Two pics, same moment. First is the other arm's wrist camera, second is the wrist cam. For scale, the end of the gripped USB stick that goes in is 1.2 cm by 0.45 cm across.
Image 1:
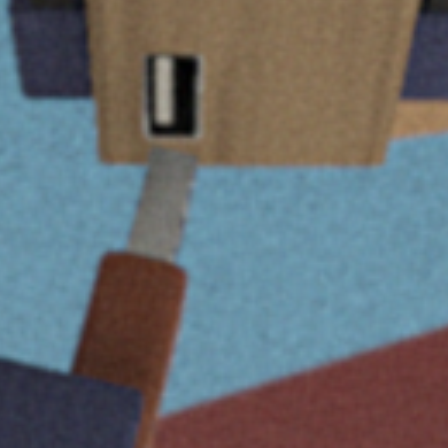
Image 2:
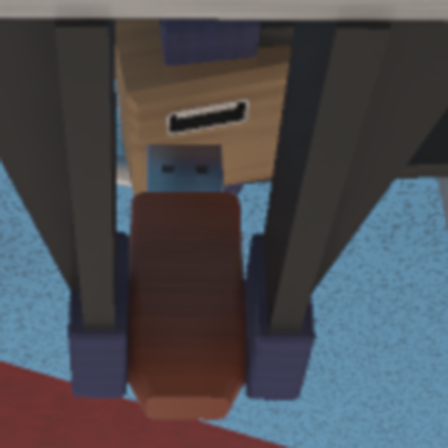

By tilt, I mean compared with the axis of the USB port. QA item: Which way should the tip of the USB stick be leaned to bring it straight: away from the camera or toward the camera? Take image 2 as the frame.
The tip should be leaned 14.3° toward the camera.

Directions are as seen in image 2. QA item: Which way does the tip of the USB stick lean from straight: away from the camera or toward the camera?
The tip leans 14.3° away from the camera.

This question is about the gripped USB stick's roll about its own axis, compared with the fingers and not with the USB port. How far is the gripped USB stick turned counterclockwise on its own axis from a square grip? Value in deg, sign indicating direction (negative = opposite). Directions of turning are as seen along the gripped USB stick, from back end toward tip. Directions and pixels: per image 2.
0.0

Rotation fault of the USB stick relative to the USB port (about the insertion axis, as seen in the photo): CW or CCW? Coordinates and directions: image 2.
CW

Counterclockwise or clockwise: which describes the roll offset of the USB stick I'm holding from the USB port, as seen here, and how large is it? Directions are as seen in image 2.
Clockwise, 3.9°.

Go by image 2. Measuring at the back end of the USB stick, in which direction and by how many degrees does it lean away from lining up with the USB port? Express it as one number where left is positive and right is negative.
+7.9°

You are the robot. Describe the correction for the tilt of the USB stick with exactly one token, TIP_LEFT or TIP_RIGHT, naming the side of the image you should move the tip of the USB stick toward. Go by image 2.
TIP_LEFT

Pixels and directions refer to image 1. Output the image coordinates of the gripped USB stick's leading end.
[172, 176]

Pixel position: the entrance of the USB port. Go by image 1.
[172, 97]

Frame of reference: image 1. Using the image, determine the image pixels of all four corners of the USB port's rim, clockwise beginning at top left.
[146, 55], [199, 55], [197, 137], [147, 136]

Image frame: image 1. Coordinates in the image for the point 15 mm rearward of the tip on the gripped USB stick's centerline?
[136, 315]

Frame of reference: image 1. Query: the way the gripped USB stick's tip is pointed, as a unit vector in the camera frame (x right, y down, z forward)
[0.22, -0.89, 0.39]

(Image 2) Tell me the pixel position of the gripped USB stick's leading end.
[184, 154]

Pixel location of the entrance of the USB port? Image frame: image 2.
[207, 117]

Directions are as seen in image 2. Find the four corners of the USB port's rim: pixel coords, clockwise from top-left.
[169, 114], [246, 100], [244, 120], [169, 133]

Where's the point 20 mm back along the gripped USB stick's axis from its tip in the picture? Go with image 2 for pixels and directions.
[185, 249]

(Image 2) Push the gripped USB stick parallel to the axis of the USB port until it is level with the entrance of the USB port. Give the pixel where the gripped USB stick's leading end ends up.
[177, 123]

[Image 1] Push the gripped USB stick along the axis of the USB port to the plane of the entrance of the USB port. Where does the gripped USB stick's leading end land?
[172, 129]
